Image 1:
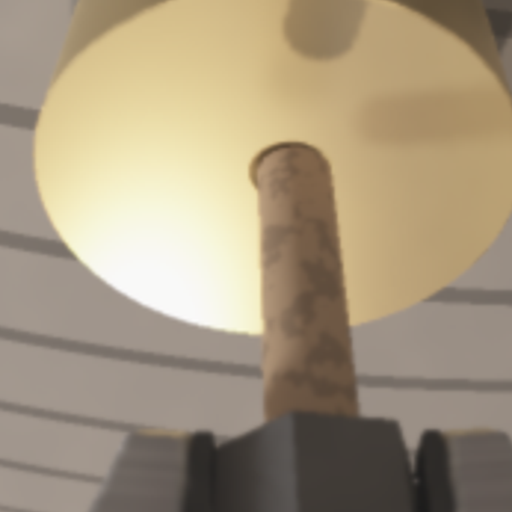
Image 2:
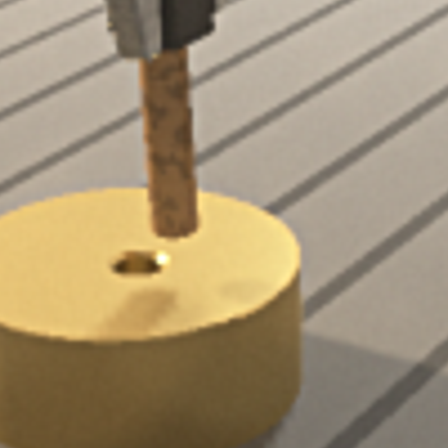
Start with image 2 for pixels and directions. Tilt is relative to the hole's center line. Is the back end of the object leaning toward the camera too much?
Yes
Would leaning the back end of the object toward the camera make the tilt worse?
Yes
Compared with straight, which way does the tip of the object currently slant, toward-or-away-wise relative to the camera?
Away from the camera
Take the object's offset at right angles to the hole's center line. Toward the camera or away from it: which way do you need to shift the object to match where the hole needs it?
Away
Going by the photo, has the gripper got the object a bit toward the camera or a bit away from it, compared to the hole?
A bit toward the camera, 4.0 mm.
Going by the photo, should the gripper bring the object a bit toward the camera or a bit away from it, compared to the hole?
A bit away from the camera, 4.0 mm.
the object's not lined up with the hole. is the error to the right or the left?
to the right
